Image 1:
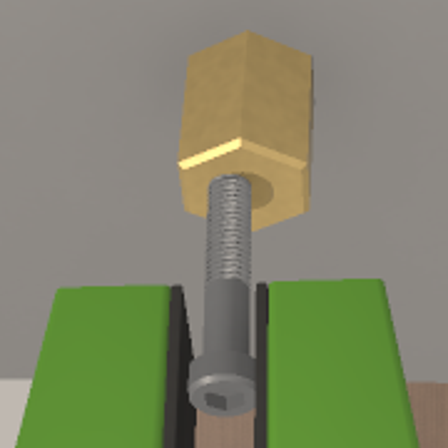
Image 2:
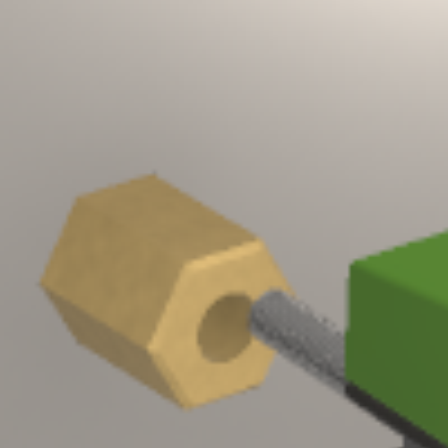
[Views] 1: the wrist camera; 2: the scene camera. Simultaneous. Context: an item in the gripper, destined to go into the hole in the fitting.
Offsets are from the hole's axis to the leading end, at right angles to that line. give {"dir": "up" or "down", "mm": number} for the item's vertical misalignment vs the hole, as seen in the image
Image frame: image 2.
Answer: {"dir": "up", "mm": 1.8}

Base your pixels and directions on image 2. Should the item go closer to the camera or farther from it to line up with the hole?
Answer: Closer
